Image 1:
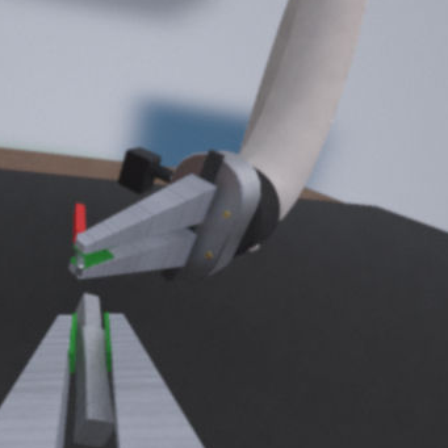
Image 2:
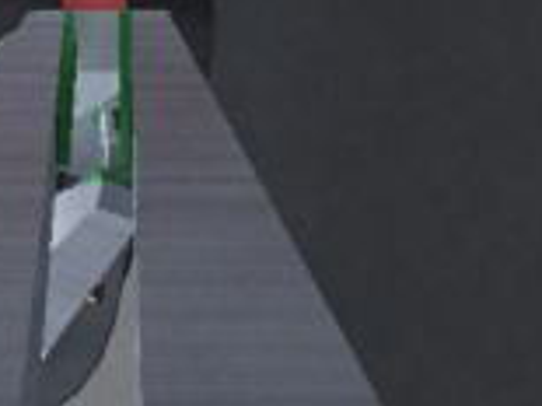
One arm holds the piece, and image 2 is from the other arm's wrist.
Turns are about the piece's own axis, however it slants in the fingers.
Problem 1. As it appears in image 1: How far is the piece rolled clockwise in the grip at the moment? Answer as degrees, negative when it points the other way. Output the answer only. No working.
+23
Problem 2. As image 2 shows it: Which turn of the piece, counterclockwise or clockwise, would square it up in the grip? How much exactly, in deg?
23° clockwise
